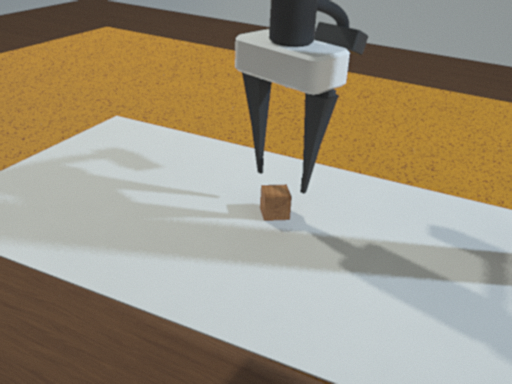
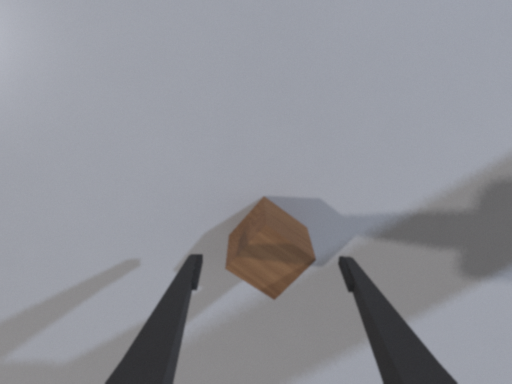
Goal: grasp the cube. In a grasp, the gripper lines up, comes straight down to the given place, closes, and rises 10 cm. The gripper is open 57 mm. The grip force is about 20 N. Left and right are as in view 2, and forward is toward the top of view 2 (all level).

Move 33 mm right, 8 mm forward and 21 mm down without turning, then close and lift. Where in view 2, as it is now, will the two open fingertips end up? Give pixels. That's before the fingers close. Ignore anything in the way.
(278, 217) and (399, 219)

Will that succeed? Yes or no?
No

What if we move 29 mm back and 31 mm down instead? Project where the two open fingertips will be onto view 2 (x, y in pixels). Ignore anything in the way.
(212, 270) and (319, 271)

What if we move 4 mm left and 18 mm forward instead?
(189, 219) and (331, 222)

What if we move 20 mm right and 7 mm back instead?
(251, 271) and (383, 273)

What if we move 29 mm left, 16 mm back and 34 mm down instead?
(157, 245) and (266, 247)

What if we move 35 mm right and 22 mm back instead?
(284, 299) and (410, 301)

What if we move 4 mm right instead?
(213, 257) and (348, 259)

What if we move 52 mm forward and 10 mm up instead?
(189, 145) and (359, 149)
